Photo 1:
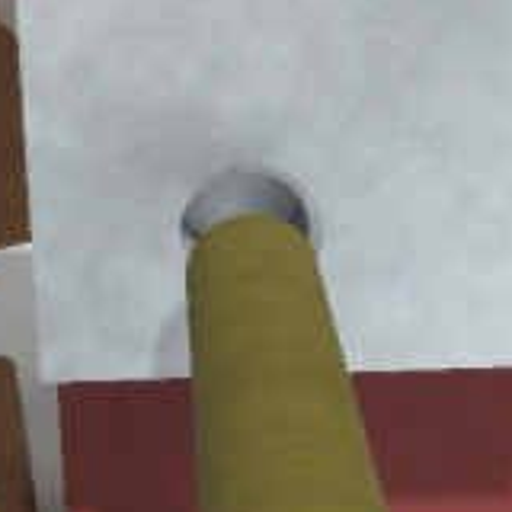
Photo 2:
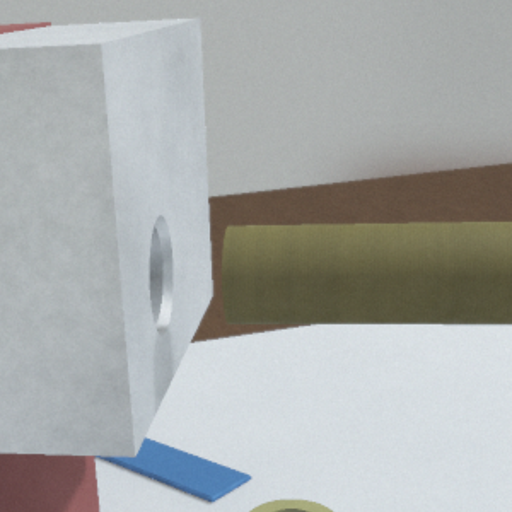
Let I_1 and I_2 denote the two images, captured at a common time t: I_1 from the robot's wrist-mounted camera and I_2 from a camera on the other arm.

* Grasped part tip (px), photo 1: (252, 275)
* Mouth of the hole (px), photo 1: (245, 236)
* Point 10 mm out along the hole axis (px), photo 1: (250, 265)
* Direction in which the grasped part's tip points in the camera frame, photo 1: [-0.01, -0.31, 0.95]
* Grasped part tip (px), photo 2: (228, 275)
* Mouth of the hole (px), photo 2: (162, 275)
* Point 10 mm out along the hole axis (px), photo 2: (211, 275)
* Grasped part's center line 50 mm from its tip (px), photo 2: (494, 273)
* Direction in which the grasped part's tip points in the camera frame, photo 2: [-0.98, -0.02, 0.19]
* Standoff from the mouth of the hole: 13.4 mm
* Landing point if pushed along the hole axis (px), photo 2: (161, 275)
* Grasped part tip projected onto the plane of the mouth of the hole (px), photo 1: (245, 236)

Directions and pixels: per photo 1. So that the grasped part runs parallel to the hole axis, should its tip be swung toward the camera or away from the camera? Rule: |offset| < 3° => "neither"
neither

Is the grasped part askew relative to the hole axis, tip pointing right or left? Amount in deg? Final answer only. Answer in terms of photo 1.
0°
